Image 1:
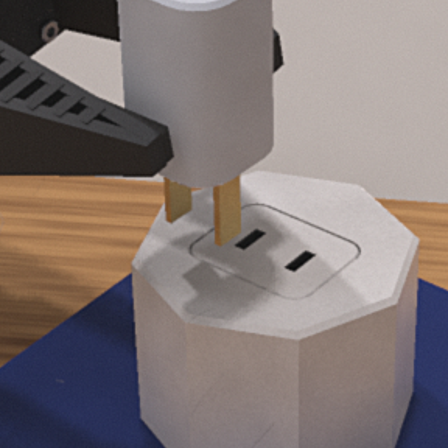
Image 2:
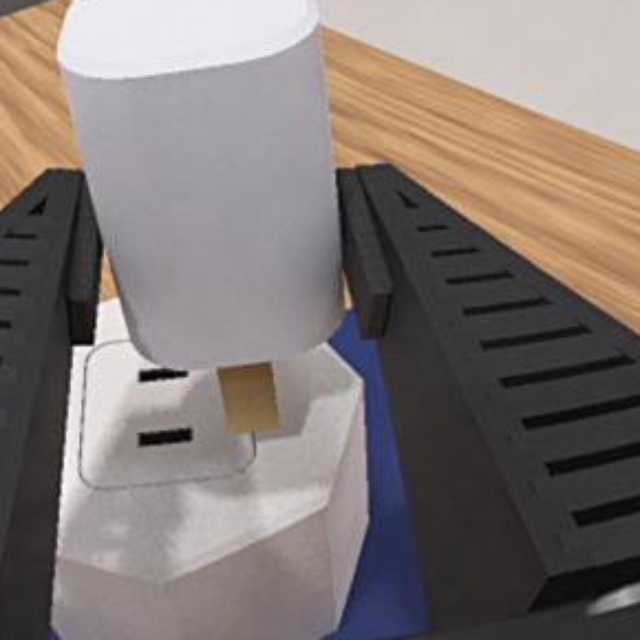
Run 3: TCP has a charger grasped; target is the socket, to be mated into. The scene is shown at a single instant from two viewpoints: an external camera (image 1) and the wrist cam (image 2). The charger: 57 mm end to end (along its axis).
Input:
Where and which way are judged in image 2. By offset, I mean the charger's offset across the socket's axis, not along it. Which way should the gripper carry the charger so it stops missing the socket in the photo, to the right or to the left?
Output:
It should carry it to the left.

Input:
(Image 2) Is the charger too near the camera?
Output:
Yes

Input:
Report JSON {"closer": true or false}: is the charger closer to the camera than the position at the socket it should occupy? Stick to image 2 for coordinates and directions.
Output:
{"closer": true}

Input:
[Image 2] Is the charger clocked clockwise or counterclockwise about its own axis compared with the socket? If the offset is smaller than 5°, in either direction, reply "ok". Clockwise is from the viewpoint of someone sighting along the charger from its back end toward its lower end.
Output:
ok

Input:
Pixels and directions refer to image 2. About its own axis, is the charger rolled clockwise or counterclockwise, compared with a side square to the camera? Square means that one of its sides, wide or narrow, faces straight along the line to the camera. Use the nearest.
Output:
clockwise
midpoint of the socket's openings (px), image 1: [275, 250]
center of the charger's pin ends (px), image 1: [203, 228]
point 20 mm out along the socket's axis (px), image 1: [274, 167]
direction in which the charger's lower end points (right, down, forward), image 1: [-0.04, 0.79, 0.61]
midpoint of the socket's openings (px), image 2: [164, 404]
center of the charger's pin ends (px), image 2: [251, 393]
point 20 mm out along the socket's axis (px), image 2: [139, 310]
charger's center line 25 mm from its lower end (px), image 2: [227, 255]
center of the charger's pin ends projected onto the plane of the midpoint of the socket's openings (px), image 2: [258, 434]
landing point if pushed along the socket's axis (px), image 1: [204, 265]

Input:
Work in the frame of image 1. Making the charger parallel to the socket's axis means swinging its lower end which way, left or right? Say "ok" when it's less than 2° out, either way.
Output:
ok
